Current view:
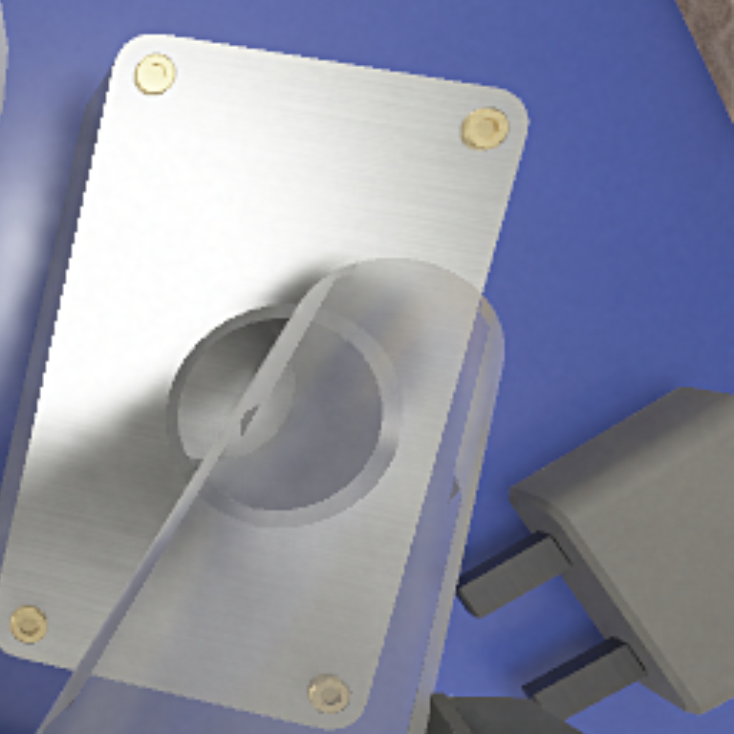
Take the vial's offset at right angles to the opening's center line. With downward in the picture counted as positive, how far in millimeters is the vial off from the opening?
-12.9 mm
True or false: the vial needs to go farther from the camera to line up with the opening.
False
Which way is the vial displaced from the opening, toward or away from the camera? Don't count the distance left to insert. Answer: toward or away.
away
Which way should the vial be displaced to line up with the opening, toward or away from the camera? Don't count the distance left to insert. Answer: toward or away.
toward
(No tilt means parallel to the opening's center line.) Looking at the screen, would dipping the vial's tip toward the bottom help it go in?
Yes
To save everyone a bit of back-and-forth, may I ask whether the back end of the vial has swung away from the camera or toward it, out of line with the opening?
Toward
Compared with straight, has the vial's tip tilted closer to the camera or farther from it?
Farther from the camera.
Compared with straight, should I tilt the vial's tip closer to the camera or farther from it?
Closer to the camera.
